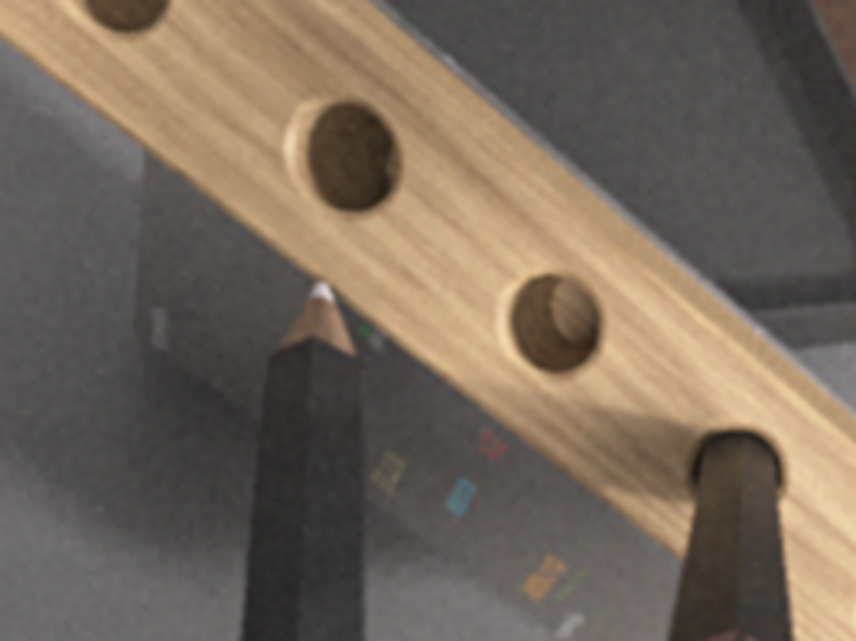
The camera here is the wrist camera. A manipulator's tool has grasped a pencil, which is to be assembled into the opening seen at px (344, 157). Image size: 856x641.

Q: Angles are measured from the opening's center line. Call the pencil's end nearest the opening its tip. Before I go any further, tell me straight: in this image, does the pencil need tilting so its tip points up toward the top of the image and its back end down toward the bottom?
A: No

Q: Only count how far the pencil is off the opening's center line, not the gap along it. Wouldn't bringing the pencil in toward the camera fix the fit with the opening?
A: Yes

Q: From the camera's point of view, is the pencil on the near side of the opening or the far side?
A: The far side.

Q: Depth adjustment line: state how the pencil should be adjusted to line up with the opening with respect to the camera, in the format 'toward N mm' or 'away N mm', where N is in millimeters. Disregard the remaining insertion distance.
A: toward 1.0 mm

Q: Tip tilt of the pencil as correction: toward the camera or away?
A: As correction, the tip should be tilted 15° toward the camera.

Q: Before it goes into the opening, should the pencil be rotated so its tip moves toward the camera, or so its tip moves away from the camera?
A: It should be rotated so its tip moves toward the camera.

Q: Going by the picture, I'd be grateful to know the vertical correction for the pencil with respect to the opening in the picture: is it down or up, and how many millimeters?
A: Up, 14.3 mm

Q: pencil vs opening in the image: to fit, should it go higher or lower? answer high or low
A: high
